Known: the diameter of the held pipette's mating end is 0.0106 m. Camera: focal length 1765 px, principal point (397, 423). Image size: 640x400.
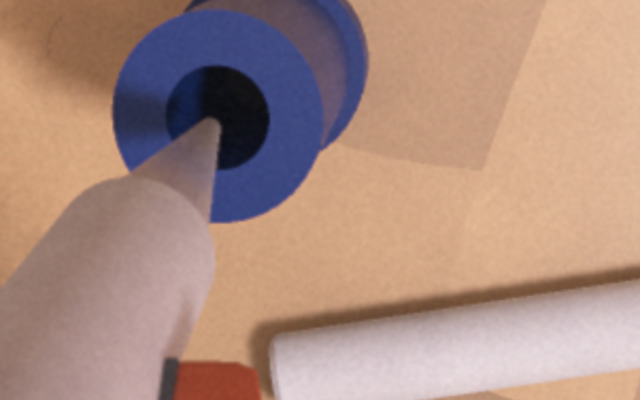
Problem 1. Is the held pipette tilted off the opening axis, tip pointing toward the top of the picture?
Yes
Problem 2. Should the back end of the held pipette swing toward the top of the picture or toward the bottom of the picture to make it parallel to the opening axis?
Up
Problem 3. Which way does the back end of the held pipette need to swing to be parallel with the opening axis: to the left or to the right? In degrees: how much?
1 degree left
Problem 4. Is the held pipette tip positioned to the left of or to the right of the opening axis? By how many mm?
0 mm
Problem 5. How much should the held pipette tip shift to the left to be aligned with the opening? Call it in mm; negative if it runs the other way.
0
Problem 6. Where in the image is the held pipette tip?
(210, 128)
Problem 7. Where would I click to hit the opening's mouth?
(217, 118)
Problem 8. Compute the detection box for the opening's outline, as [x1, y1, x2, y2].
[165, 65, 269, 170]
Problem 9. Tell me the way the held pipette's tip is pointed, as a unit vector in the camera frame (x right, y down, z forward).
[0.01, -0.34, 0.94]
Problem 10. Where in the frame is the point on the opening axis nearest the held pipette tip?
(213, 122)
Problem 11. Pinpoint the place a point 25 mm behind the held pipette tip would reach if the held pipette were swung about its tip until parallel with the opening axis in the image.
(174, 164)
